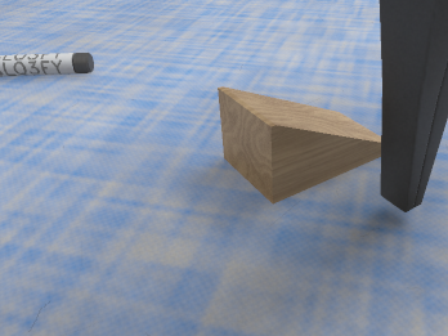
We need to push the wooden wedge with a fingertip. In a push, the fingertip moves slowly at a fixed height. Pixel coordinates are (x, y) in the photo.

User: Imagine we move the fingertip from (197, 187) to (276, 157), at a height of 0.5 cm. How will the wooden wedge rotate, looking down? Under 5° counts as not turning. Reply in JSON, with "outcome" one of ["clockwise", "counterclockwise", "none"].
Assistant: {"outcome": "none"}
